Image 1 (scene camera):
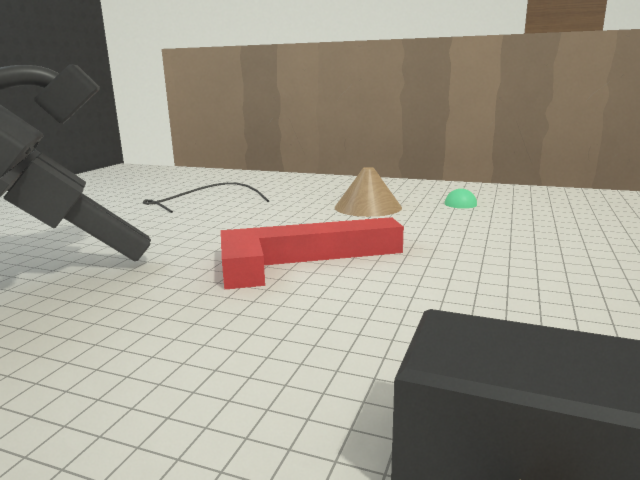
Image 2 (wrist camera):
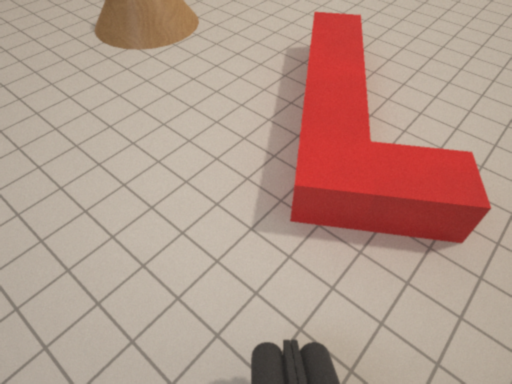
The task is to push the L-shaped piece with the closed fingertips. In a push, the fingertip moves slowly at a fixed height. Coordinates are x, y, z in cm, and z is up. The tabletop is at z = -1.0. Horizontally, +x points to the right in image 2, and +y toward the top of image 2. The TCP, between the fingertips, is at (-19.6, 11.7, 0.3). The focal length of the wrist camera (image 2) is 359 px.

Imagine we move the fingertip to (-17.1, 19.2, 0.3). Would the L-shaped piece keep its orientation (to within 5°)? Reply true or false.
true

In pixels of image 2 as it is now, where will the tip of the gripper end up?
(337, 178)

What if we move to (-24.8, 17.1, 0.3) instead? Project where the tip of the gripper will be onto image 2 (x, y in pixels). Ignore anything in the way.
(144, 217)

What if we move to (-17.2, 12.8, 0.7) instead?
(369, 330)
